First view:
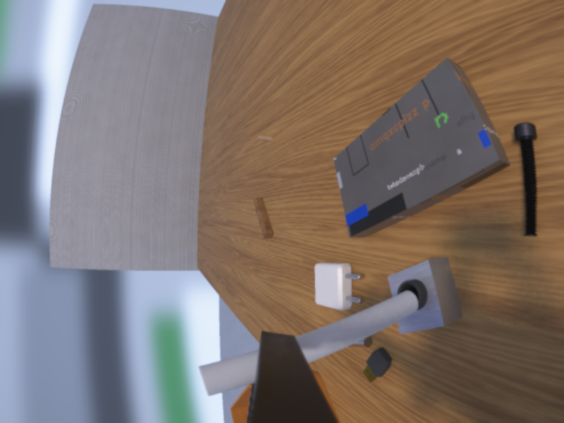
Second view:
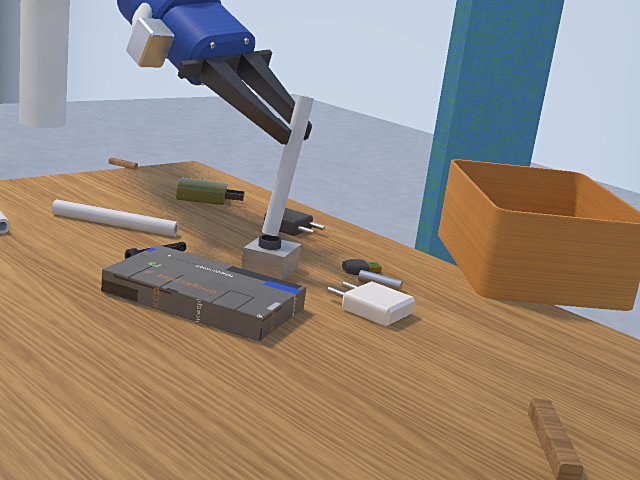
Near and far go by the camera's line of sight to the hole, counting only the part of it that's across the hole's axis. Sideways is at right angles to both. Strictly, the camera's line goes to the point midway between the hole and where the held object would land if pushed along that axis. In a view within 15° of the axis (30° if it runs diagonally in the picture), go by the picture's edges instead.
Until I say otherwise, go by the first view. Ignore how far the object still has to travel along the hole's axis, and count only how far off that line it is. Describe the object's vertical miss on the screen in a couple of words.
Too far down
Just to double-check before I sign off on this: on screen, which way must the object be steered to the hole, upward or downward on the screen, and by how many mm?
Upward, 3 mm
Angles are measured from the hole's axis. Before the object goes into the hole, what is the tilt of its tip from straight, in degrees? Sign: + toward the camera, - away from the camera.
+5°
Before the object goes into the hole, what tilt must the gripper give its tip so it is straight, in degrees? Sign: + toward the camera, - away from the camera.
-5°
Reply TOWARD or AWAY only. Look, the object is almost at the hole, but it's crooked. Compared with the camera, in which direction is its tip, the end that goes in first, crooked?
TOWARD
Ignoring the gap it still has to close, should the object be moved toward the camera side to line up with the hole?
No
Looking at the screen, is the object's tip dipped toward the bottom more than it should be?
No
